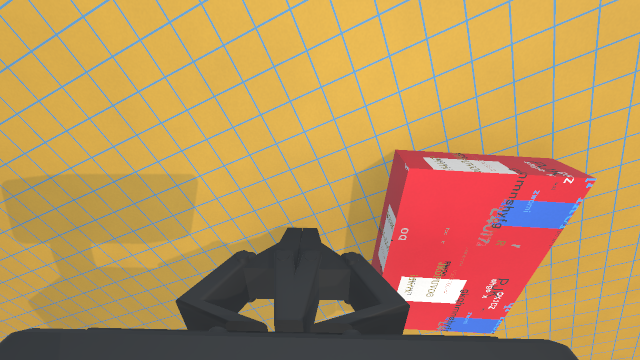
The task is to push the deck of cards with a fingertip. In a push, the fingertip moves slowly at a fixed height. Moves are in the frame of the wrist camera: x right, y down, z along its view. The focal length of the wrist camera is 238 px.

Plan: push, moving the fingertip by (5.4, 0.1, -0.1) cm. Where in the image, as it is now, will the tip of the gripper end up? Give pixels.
(421, 244)

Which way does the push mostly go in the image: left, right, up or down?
right

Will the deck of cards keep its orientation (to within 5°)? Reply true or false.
true
